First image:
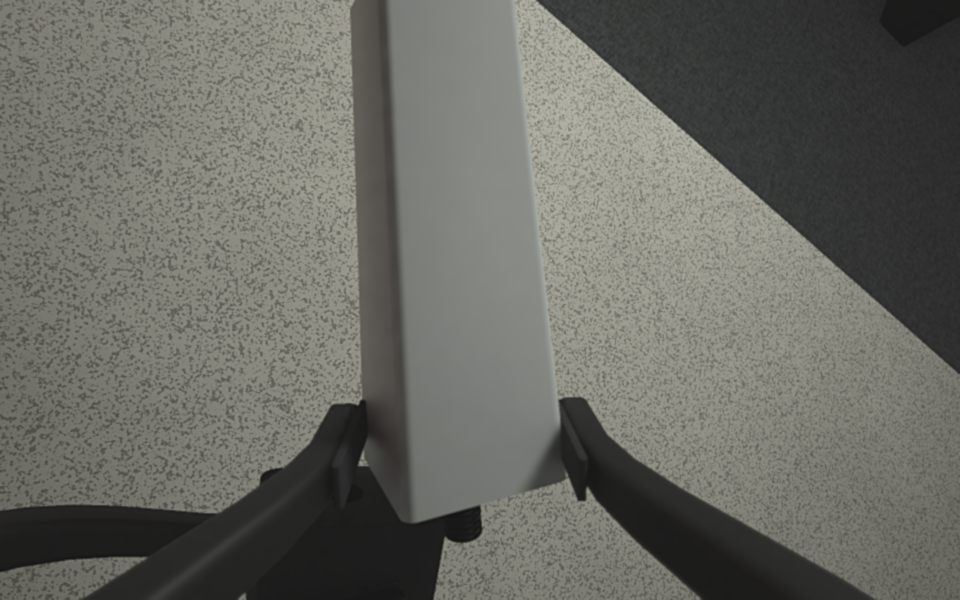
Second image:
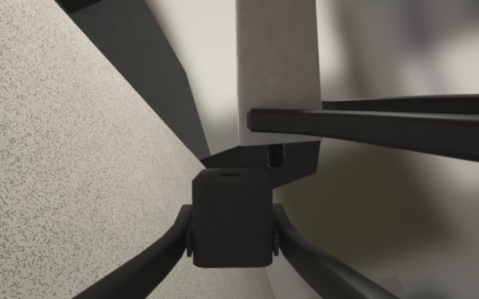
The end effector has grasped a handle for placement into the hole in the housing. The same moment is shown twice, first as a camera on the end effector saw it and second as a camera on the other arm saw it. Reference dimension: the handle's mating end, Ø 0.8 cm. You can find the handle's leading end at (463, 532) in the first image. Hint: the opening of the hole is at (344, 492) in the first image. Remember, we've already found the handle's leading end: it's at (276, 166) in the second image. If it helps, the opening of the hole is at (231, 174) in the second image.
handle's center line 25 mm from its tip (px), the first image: (455, 413)
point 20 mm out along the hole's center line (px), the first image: (358, 404)
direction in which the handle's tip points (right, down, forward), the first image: [0.06, 0.99, 0.15]
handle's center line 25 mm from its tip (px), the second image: (274, 108)
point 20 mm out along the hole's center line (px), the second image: (230, 119)
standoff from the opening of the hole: 0.9 mm
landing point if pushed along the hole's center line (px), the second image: (276, 168)
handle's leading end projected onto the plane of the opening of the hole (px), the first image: (462, 537)
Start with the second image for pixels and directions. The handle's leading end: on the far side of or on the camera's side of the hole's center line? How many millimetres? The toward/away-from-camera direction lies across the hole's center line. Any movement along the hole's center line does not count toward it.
21.5 mm to the far side
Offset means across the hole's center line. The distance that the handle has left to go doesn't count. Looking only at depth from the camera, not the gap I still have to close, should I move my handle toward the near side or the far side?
Toward the near side.
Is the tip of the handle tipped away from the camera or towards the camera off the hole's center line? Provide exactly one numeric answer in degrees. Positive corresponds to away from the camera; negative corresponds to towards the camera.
13
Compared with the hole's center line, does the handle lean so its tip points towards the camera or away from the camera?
away
